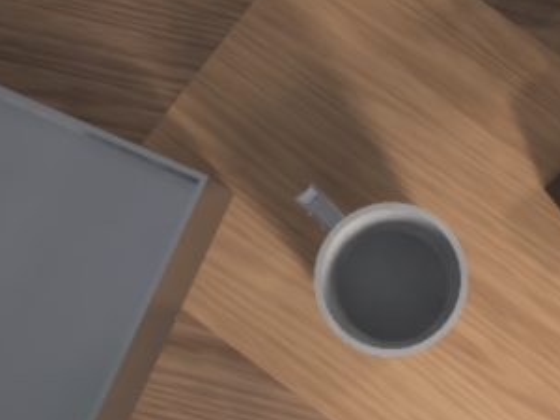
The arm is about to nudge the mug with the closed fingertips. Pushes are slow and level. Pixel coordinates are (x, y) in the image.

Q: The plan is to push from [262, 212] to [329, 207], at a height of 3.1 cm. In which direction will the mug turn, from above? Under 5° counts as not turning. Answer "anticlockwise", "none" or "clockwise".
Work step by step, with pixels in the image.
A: In the image, it goes mostly right.
The center of mass is at [384, 275].
The push's line passes above the center of mass.
Pushing right, above the center of mass, turns it clockwise.
Answer: clockwise
